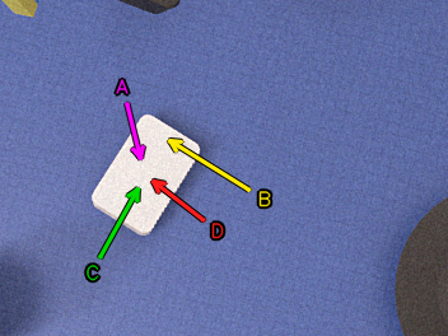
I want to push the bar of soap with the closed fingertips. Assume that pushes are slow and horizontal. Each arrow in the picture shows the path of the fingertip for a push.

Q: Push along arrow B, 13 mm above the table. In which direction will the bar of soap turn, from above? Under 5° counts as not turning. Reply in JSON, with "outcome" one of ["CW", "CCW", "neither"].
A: {"outcome": "CCW"}
